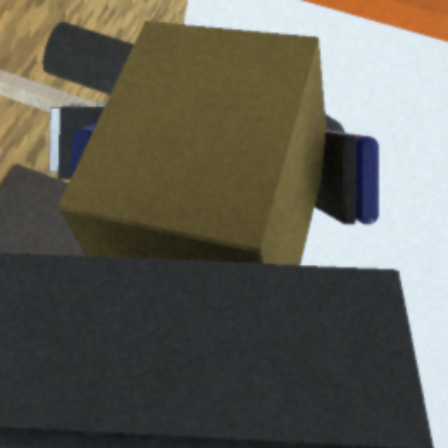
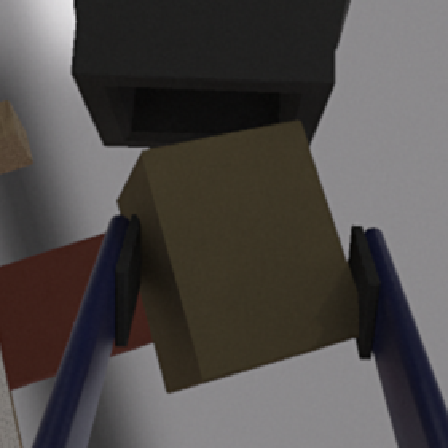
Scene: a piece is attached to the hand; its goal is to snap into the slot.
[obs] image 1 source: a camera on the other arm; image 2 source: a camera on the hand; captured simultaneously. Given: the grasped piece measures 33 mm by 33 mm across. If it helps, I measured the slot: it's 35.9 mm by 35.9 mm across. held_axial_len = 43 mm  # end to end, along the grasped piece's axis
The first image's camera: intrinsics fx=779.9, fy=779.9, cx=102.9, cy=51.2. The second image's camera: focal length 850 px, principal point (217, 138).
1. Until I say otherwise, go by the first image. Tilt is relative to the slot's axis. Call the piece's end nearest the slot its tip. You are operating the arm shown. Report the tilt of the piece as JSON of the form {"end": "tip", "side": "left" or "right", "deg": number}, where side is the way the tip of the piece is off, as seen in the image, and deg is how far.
{"end": "tip", "side": "left", "deg": 18}
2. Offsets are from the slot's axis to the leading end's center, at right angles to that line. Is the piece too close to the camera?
No.
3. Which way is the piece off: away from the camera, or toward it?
away
